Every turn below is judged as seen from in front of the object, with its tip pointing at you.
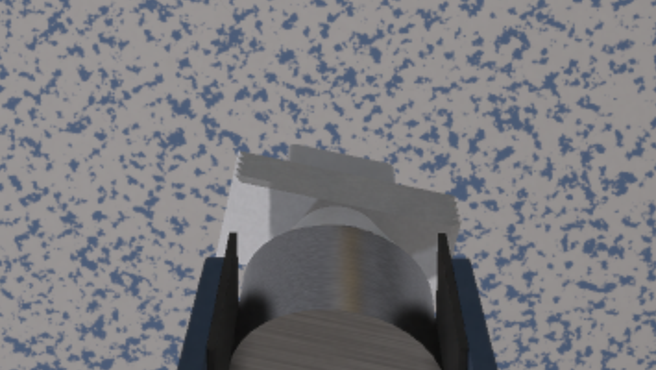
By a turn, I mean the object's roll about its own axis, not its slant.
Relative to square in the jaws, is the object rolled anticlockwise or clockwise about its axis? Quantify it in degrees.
12.4° anticlockwise
